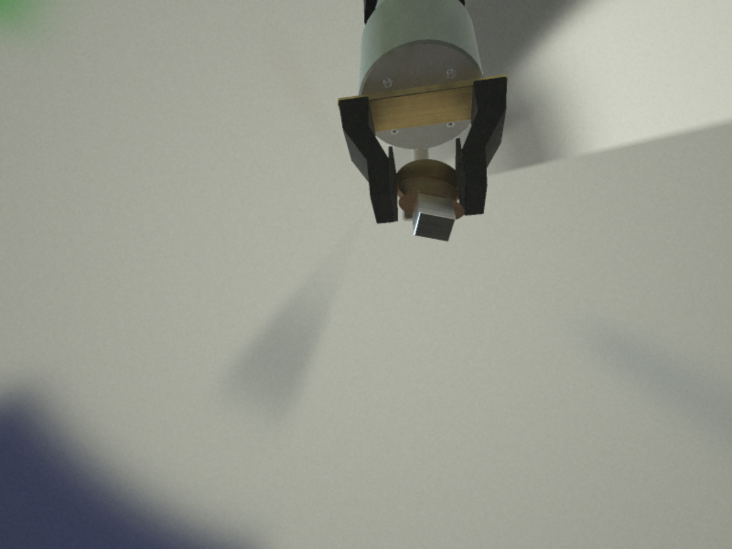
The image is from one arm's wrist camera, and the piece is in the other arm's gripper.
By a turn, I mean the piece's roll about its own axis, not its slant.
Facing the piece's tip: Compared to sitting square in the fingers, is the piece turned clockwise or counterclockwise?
clockwise
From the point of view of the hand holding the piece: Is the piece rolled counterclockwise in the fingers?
yes
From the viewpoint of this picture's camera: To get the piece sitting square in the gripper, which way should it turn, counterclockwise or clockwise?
counterclockwise
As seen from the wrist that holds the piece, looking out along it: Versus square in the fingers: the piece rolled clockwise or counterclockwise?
counterclockwise
